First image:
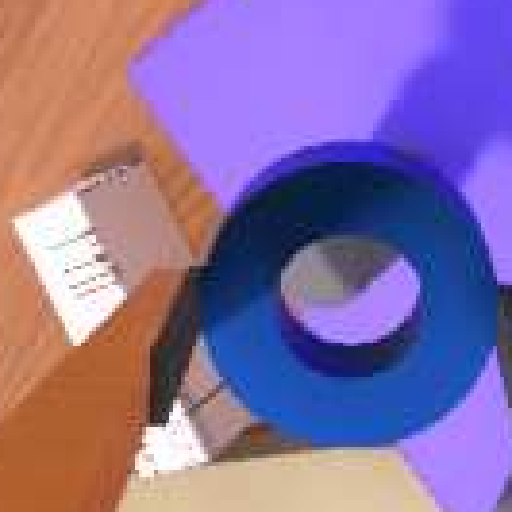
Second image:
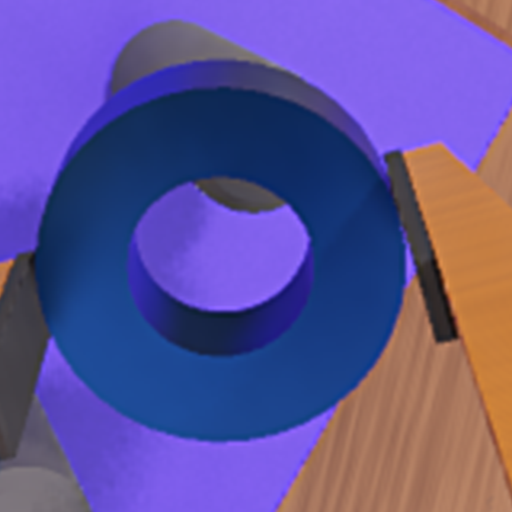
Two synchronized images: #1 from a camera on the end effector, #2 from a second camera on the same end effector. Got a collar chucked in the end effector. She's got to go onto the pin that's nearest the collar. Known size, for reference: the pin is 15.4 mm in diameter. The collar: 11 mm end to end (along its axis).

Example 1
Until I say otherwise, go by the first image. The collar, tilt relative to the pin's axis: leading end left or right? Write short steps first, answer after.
Leading end at (350, 276)
10 mm back along its center line: (348, 304)
If it were straight, that would be at (322, 301)
The difference has a component of 25.1 px right
At about 9.07 px/mm, that's 25.1 / 9.07 = 2.8 mm
Its back end leans asin(2.8 / 10) = 16° that way, so its leading end points left
=> left
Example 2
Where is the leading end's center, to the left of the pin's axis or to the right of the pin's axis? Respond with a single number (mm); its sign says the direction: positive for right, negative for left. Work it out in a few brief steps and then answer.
Leading end at (350, 276), pin at (314, 252)
Gap along the axis ≈ 15.0 mm
Pushed straight on, it lands at (386, 245)
Its miss has a component of 71.9 px right
Scale that way ≈ 7.78 px/mm
Offset = 71.9 / 7.78 = 9.2 mm
=> +9.2
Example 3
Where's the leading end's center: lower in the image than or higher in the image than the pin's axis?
higher
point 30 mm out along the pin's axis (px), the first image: (224, 322)
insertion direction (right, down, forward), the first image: [0.31, -0.15, 0.94]
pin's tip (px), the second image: (262, 141)
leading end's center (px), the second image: (221, 227)
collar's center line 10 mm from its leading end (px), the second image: (220, 264)
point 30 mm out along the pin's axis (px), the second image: (362, 208)
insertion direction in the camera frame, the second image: [-0.24, -0.11, 0.96]
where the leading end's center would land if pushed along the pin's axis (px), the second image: (182, 192)
